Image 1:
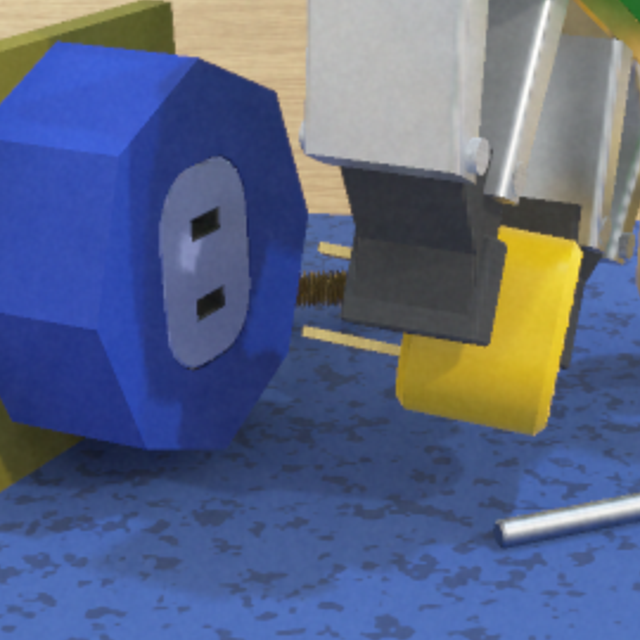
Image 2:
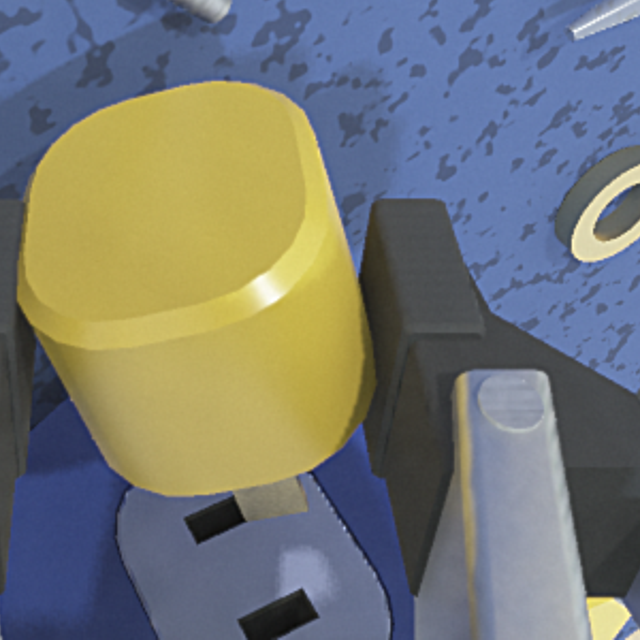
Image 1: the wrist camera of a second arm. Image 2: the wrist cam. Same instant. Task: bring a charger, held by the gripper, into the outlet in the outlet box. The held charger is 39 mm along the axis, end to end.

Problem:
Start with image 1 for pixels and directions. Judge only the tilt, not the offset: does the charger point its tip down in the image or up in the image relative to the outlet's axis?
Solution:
up
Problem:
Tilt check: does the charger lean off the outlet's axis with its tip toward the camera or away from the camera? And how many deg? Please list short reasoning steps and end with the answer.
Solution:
If it were straight, the charger would be seen about 63° from end-on
It's seen about 81° from end-on
Its back end leans 81 - 63 = 18° away from the camera, so its tip points toward the camera
Final answer: toward, 18 deg
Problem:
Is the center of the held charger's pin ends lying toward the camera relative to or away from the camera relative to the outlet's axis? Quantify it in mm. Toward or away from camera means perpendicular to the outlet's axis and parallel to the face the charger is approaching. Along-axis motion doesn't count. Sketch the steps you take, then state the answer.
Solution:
Image 1: tip at (312, 290), outlet at (208, 264)
Image 2: tip at (270, 454), outlet at (248, 565)
Let g be the gap along the axis, d the offset away from image 1's camera, and s the offset downward in image 1
s ≈ 1.3 mm
In image 1 it looks 15.9 mm out along the axis: 0.86 g + 0.51 d = 15.9
In image 2 it looks 0.9 mm across the axis (right is positive): -0.97 d - 0.26 s = 0.9
Solving: g = 19.2 mm, d = -1.3 mm
Final answer: toward, 1.3 mm
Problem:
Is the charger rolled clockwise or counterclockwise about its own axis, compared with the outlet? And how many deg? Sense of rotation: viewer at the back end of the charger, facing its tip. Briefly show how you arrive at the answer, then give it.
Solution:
Across its tip, its midline runs from (303, 336) to (321, 243)
Matched to the outlet, that would run from (307, 333) to (317, 245)
So it's rolled about 25° clockwise
Final answer: clockwise, 25 deg
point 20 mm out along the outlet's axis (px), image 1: (321, 282)
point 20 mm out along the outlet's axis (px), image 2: (260, 462)
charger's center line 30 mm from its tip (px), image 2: (190, 260)
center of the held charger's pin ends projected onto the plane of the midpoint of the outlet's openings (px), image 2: (258, 553)
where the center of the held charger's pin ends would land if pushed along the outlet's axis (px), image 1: (202, 272)
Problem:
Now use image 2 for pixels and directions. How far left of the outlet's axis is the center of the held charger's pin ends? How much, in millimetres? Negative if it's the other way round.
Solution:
-0.9
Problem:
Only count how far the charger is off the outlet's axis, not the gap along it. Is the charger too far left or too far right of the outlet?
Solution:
right
